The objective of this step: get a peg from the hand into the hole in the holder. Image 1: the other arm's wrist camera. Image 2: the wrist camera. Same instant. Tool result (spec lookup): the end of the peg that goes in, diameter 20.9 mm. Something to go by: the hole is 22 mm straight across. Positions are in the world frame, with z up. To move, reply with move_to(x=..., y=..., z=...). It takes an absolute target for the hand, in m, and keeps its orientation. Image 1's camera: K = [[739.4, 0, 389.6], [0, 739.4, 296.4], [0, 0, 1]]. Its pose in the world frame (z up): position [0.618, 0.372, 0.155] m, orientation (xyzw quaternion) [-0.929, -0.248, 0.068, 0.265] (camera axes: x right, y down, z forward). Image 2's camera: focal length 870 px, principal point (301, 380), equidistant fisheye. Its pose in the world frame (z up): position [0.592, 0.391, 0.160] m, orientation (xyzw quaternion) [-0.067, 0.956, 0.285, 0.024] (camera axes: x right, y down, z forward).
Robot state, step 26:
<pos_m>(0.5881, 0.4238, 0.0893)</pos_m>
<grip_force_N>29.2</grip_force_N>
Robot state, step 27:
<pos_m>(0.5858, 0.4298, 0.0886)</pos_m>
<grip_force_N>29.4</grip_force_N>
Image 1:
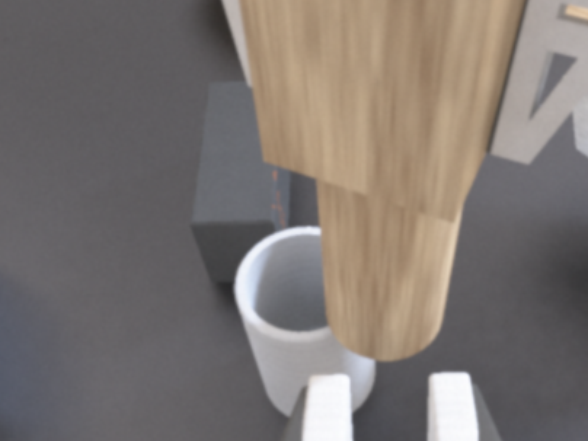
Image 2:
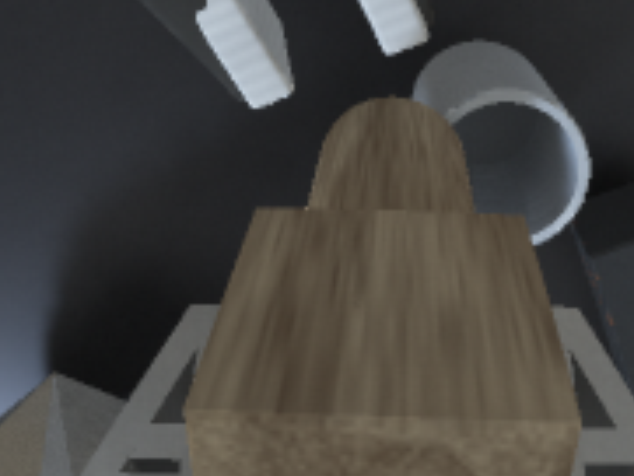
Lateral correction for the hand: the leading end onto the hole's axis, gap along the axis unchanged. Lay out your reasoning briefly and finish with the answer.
Now at (0.5858, 0.4298, 0.0886)
Move by (-0.0169, -0.0010, 0.0000)
x: 0.5858 - 0.0169 = 0.5689
y: 0.4298 - 0.0010 = 0.4288
z: 0.0886 + 0.0000 = 0.0886
Answer: move_to(x=0.5689, y=0.4288, z=0.0886)
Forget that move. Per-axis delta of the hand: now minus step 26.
(-0.0023, 0.0060, -0.0007)
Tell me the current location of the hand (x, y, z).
(0.5858, 0.4298, 0.0886)
